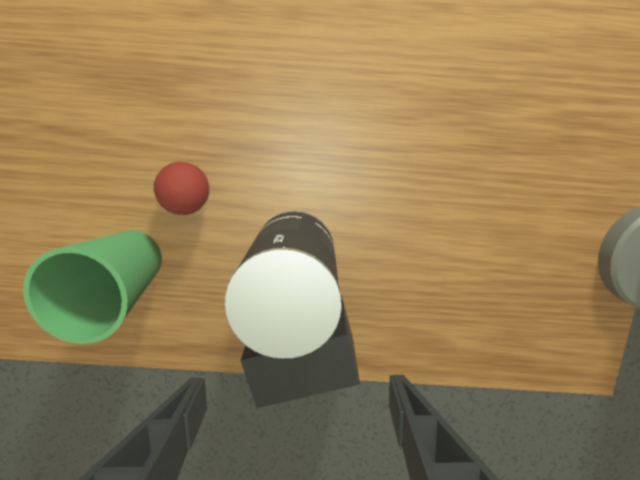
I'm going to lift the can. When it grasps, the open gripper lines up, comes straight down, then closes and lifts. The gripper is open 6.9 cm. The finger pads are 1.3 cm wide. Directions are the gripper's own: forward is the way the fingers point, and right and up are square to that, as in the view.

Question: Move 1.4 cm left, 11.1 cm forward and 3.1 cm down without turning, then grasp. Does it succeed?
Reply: No

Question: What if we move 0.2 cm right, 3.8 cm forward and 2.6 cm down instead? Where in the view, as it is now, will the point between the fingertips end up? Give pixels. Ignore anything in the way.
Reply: (307, 393)

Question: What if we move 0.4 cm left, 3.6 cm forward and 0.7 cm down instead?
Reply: (293, 360)

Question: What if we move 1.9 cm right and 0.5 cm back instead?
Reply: (348, 399)
